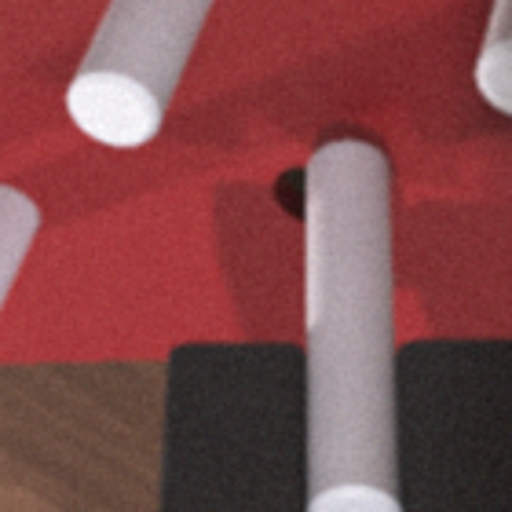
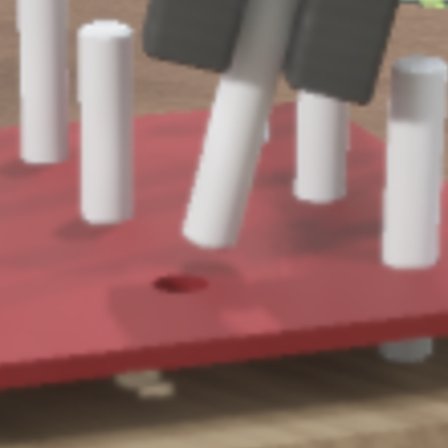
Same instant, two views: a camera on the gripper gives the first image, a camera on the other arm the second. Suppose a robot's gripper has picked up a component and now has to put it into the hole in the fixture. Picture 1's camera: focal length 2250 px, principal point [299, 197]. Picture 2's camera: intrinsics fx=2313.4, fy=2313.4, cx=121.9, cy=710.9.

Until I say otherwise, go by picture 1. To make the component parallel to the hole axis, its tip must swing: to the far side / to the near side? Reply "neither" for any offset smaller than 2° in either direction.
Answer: near side

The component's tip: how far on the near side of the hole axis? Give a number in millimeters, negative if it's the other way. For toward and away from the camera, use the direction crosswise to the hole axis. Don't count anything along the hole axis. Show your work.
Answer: Picture 1: tip at [347, 166], hole at [312, 195]
Picture 2: tip at [208, 241], hole at [180, 284]
Let g be the gap along the axis, d the offset away from picture 1's camera, and s the offset to the right in picture 1
s ≈ 1.9 mm
In picture 1 it looks -3.0 mm out along the axis: 0.71 g + 0.7 d - 0.01 s = -3.0
In picture 2 it looks 4.7 mm out along the axis: 0.95 g - 0.31 d - 0.06 s = 4.7
Solving: g = 2.8 mm, d = -7.1 mm
So: 7.1

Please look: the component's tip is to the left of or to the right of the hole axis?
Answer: right

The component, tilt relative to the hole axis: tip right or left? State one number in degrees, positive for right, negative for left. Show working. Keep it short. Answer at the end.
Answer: Tip at [347, 166]
30 mm back along its center line: [352, 476]
If it were straight, that would be at [247, 467]
The difference has a component of 102.0 px right
At about 15.07 px/mm, that's 102.0 / 15.07 = 6.8 mm
Its back end leans asin(6.8 / 30) = 13° that way, so its tip points left
So: -13
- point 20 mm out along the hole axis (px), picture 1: [248, 381]
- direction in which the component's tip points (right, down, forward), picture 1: [0.00, -0.69, 0.72]
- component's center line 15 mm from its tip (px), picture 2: [241, 112]
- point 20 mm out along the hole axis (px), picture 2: [180, 103]
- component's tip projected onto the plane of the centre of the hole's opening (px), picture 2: [208, 265]
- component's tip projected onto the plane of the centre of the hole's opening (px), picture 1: [355, 142]
